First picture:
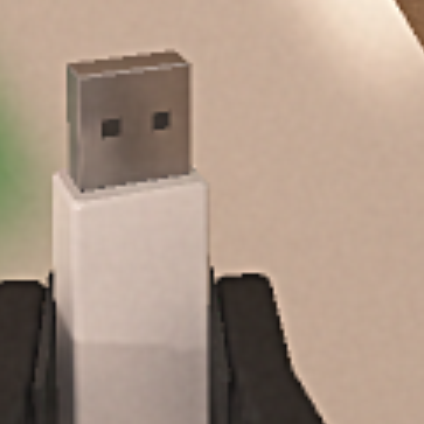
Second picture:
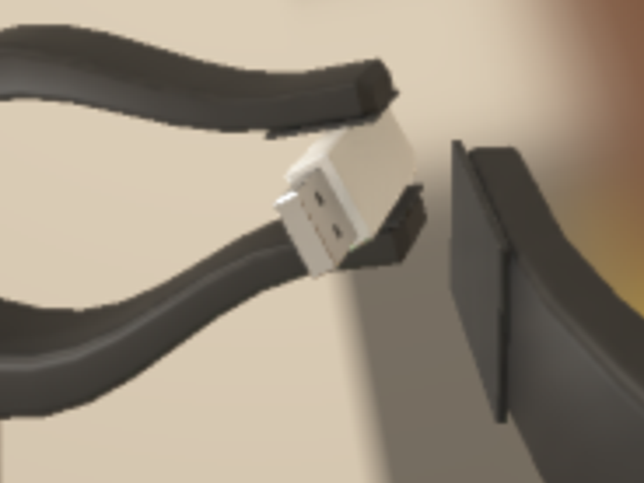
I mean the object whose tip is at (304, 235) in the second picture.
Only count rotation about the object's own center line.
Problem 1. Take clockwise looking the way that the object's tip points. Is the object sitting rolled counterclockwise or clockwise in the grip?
clockwise
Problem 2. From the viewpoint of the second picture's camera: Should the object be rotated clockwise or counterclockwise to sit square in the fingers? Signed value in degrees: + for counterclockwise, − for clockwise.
-18
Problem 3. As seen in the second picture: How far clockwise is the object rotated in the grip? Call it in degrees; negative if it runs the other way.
-18
